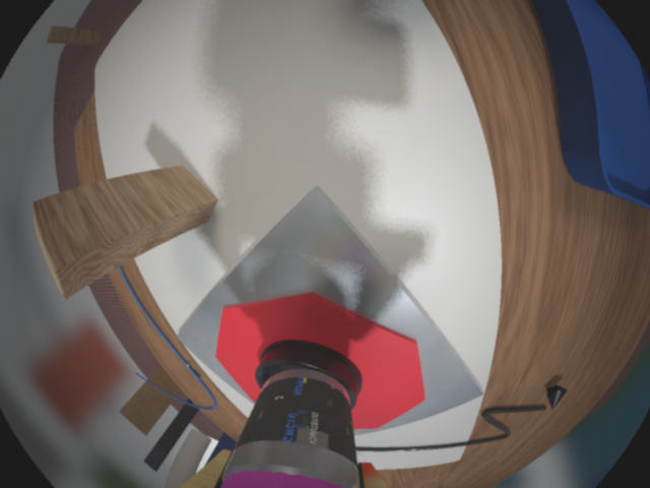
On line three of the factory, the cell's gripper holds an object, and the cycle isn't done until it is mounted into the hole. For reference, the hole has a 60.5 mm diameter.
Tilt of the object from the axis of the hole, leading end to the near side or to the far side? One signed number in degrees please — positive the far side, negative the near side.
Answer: 22

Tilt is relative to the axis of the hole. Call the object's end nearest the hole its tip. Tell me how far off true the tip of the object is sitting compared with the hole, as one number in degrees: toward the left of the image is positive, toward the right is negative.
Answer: 6°

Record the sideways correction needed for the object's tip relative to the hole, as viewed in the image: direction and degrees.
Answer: Right, 6°

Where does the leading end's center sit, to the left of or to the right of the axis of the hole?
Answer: right

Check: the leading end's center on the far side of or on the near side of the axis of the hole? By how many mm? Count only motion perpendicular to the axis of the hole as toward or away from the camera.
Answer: 11.1 mm to the near side
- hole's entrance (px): [303, 394]
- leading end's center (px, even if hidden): [304, 402]
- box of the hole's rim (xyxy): [261, 366, 348, 414]
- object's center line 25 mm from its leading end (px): [300, 431]
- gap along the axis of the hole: 11.4 mm
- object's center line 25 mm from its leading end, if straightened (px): [292, 437]
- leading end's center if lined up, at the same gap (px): [298, 407]
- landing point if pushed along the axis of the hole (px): [310, 388]
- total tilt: 23°
